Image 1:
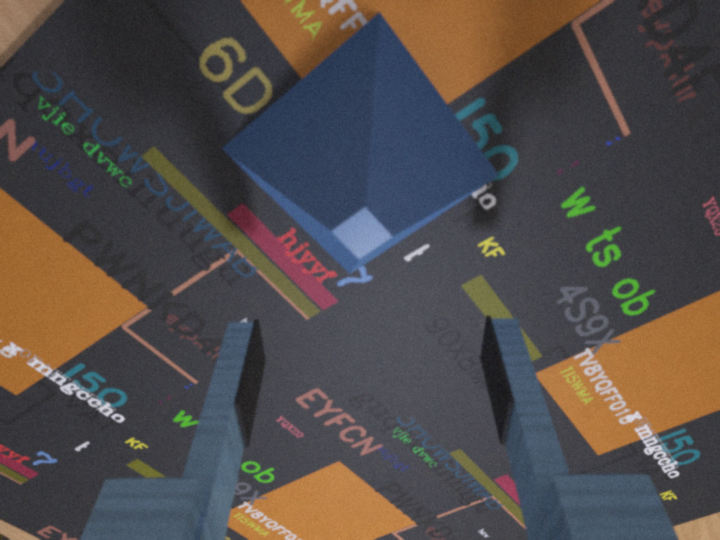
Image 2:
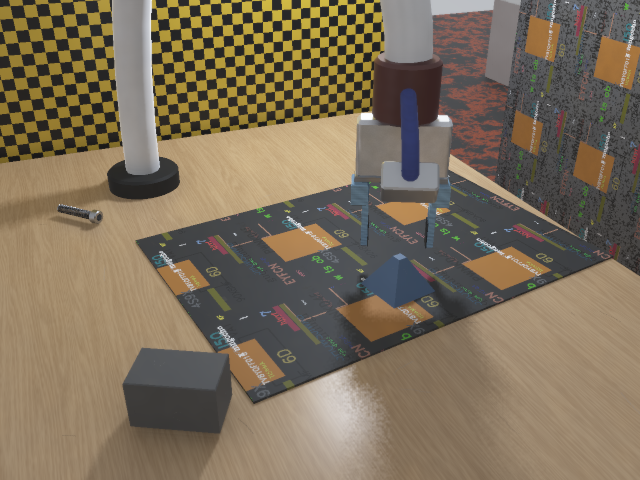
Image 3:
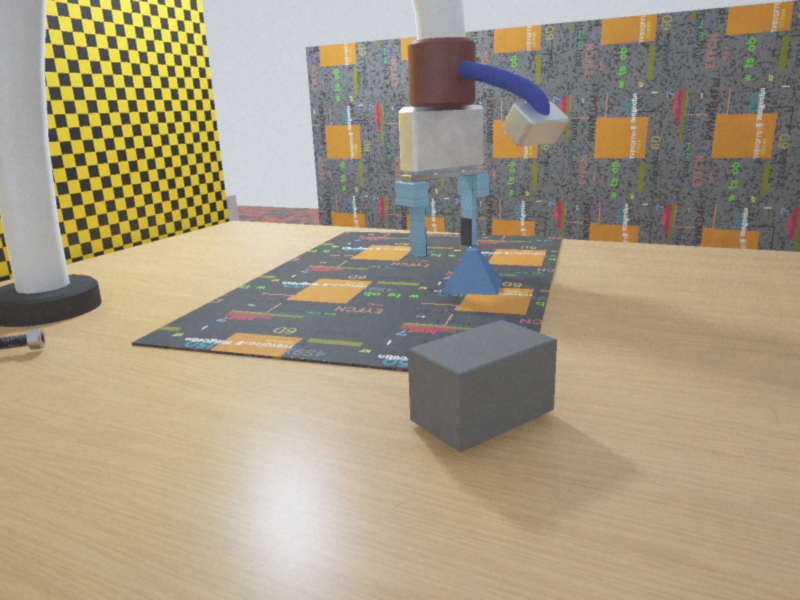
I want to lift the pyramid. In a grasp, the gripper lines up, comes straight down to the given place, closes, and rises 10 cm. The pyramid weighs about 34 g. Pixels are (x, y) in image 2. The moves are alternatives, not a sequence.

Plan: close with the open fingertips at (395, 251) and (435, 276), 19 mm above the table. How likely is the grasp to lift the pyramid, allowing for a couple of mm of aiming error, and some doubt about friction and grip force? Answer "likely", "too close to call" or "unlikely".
too close to call

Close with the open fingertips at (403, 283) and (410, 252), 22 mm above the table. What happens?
It slips out of the fingers as they lift.
